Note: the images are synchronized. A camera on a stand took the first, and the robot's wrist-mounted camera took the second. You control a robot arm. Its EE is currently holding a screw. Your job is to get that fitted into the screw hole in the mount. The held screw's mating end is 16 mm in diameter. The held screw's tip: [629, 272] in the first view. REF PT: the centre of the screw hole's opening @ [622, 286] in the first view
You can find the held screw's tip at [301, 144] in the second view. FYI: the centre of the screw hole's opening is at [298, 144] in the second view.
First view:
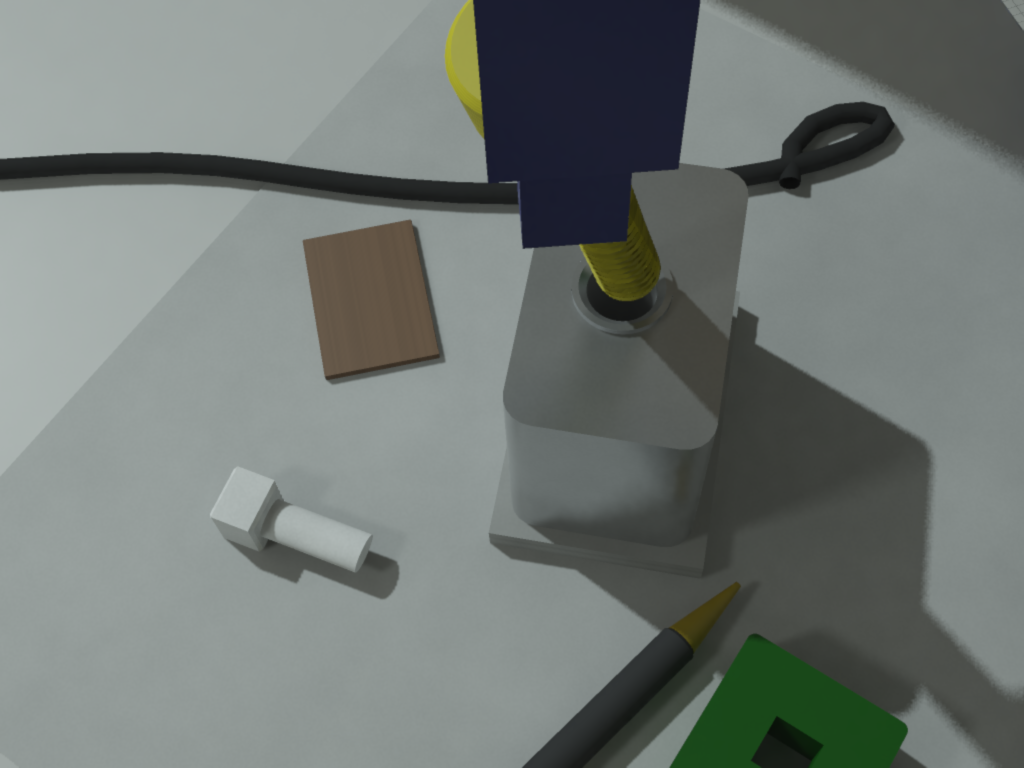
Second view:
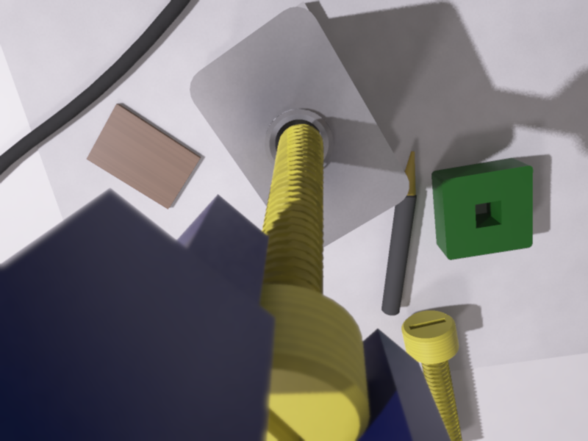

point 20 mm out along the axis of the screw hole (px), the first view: [625, 241]
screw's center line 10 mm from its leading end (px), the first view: [622, 256]
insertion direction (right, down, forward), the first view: [0.03, 0.45, 0.89]
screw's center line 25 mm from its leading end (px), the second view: [298, 178]
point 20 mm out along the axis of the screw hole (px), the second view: [299, 155]
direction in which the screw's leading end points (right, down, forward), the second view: [0.06, -0.56, 0.83]
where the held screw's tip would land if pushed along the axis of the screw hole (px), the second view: [301, 141]
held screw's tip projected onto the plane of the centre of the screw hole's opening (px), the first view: [627, 285]
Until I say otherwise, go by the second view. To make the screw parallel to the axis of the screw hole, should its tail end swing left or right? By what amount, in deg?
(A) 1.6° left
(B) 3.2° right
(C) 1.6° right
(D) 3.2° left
B
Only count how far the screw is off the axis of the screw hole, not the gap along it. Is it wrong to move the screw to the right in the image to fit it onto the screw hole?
Yes
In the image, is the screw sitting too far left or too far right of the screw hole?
Right
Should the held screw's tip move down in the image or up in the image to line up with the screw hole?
down
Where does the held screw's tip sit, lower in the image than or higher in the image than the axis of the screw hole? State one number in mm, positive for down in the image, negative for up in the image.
-1.1
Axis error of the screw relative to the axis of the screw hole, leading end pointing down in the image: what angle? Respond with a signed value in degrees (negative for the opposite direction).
-14.6
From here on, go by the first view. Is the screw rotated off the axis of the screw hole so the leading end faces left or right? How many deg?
11.4° right
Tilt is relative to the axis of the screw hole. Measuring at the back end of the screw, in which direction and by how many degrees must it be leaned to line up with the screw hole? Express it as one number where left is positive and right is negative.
-11.4°
